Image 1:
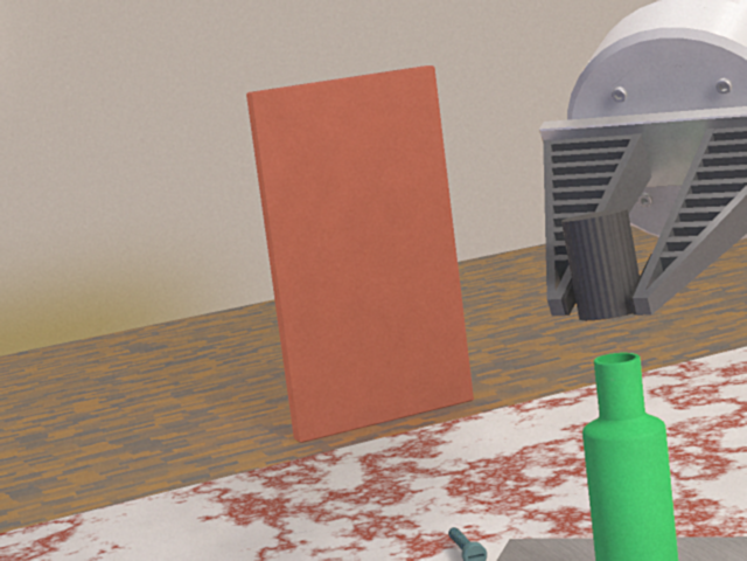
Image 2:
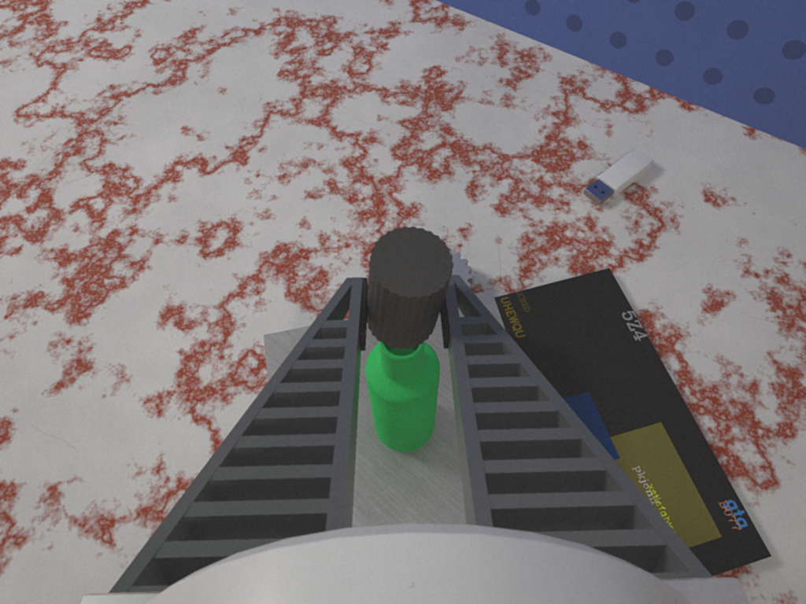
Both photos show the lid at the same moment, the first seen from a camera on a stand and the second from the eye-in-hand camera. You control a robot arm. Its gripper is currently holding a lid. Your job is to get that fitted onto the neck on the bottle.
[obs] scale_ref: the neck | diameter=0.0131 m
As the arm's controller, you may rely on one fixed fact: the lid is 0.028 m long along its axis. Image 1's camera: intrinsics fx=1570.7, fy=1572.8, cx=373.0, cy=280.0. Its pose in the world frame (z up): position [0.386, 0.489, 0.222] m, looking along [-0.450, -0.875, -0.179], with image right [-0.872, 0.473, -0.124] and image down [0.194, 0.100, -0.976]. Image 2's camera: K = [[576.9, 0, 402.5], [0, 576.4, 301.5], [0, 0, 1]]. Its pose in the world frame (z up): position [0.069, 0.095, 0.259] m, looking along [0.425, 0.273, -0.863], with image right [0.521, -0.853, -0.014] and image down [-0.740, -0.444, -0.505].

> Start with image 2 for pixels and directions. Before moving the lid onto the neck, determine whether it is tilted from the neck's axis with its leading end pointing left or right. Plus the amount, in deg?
6° left

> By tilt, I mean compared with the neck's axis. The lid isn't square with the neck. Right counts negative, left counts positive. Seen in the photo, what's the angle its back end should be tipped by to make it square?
6°

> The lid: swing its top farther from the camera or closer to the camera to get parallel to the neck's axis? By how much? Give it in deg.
3° farther

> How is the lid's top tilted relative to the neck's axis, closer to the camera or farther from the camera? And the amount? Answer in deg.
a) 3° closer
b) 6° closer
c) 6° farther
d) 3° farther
a
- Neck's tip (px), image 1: (616, 358)
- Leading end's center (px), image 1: (612, 313)
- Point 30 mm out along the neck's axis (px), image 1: (606, 254)
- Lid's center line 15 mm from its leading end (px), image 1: (602, 261)
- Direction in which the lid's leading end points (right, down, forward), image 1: [0.19, 0.98, 0.09]
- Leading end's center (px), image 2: (401, 317)
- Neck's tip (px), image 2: (401, 338)
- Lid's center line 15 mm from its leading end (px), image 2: (406, 289)
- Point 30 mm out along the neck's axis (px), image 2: (399, 282)
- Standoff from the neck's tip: 12.9 mm
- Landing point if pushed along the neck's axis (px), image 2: (401, 338)
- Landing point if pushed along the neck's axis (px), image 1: (616, 358)
